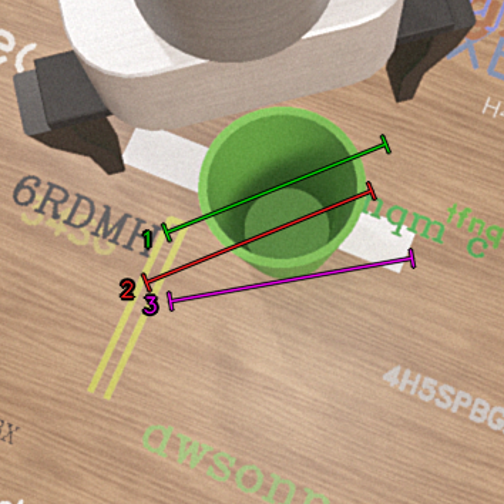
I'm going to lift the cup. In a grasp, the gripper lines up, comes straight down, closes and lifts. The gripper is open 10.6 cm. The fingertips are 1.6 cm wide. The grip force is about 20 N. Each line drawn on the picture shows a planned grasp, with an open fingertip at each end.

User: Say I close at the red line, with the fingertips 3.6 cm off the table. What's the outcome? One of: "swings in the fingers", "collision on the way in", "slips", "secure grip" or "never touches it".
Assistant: secure grip
